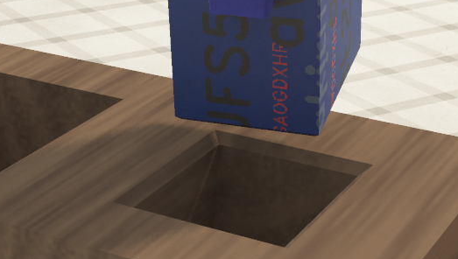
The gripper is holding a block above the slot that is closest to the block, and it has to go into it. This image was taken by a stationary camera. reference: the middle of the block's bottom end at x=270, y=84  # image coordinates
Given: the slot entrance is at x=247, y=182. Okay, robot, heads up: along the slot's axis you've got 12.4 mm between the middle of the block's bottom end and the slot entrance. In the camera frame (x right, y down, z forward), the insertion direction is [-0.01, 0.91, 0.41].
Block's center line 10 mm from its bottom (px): x=270, y=36
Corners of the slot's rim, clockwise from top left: x=128, y=200, x=219, y=134, x=358, y=166, x=281, y=240
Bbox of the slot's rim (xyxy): [128, 134, 358, 240]
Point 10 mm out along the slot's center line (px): x=250, y=130
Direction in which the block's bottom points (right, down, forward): [0.09, 0.83, 0.55]
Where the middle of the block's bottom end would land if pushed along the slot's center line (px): x=266, y=146
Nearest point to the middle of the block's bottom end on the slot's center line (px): x=251, y=117
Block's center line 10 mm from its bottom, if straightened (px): x=274, y=32

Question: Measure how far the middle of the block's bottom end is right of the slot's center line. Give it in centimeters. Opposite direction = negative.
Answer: 0.30

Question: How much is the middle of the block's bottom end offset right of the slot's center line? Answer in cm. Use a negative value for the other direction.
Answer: 0.30

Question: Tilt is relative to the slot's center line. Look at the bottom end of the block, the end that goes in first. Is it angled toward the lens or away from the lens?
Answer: away

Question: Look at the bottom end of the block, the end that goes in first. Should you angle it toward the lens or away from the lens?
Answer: toward

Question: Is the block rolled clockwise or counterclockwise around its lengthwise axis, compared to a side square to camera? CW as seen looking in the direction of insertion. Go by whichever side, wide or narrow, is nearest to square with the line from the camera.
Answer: Clockwise

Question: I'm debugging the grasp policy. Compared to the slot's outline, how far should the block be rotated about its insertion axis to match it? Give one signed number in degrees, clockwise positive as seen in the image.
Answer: 9°

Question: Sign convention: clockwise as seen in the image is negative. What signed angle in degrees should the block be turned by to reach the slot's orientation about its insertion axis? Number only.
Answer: -9

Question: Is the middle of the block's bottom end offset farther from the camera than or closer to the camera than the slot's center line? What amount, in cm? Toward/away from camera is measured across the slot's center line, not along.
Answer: 1.72 cm farther

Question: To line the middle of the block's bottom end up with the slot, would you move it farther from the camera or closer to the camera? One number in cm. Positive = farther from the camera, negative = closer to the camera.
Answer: -1.72
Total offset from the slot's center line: 1.74 cm
